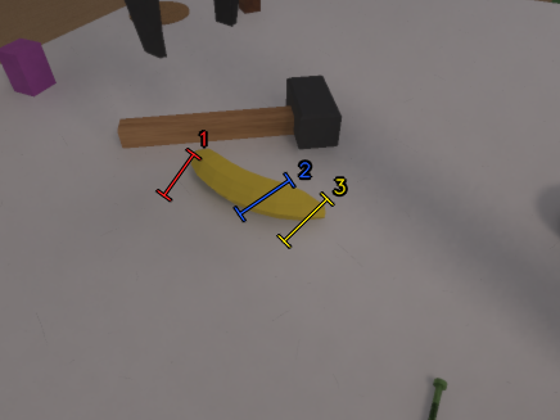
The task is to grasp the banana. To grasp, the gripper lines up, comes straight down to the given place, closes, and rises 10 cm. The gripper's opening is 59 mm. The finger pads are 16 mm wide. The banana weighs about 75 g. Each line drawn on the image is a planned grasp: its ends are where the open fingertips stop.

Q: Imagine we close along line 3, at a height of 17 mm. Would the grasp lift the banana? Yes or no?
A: No
